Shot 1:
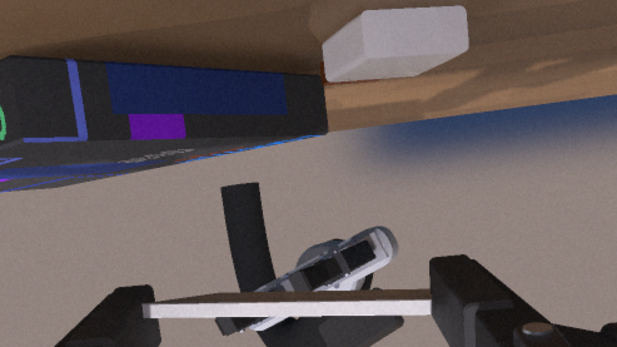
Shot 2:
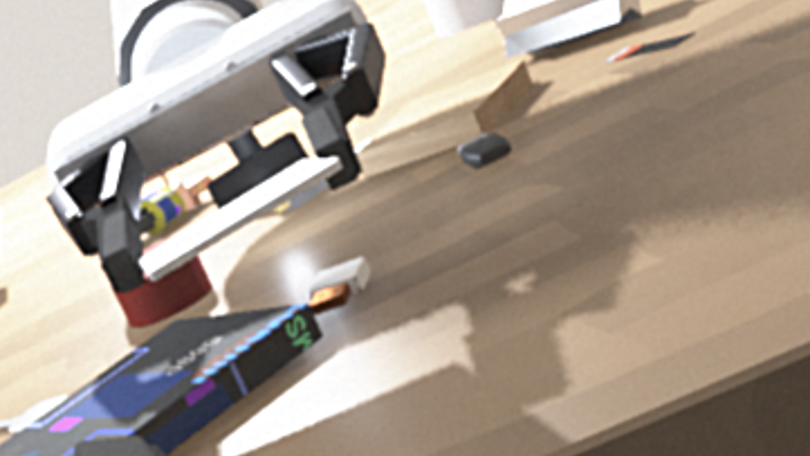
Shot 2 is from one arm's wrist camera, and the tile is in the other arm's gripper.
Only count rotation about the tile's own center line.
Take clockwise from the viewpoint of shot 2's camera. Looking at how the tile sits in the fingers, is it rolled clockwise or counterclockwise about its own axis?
counterclockwise
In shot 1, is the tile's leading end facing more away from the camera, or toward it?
away
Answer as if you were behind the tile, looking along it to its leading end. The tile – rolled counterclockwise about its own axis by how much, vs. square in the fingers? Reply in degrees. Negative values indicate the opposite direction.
-4
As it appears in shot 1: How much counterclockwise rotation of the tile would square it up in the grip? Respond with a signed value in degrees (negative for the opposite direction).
4
